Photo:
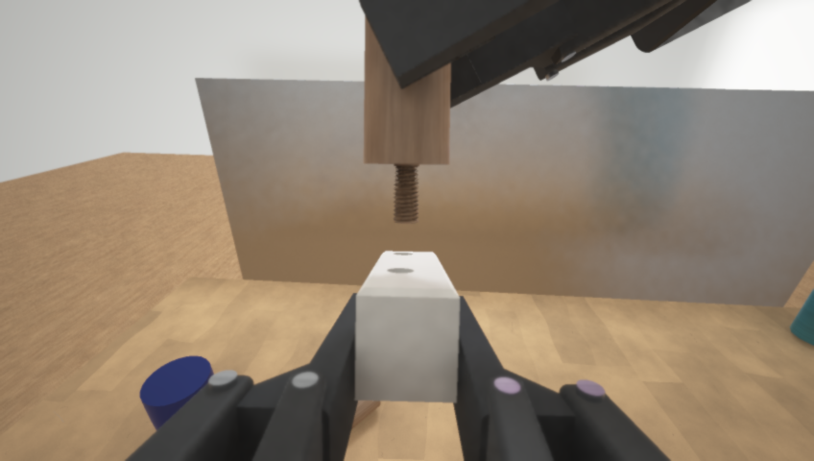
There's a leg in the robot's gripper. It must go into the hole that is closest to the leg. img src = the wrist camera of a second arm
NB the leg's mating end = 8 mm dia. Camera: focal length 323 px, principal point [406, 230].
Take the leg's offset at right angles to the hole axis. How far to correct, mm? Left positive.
1 mm

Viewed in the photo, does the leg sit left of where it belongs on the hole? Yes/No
No

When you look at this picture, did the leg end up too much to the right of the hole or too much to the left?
right

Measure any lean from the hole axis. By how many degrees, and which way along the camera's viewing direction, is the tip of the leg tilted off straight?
7° away from the camera

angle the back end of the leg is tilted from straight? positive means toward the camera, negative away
+7°
